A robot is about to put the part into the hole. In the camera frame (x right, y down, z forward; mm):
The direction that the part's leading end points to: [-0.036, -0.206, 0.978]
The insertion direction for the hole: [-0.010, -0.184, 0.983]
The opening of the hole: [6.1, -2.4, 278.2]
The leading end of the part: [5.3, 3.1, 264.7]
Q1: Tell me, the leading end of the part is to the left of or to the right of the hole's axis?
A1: left

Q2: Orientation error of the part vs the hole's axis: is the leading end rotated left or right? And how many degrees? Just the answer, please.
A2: left, 1.5°

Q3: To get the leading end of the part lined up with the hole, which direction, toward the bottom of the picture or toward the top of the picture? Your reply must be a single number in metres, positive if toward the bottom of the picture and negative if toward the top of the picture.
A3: -0.0029

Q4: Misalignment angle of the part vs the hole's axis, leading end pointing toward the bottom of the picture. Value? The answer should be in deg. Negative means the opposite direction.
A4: -1.3
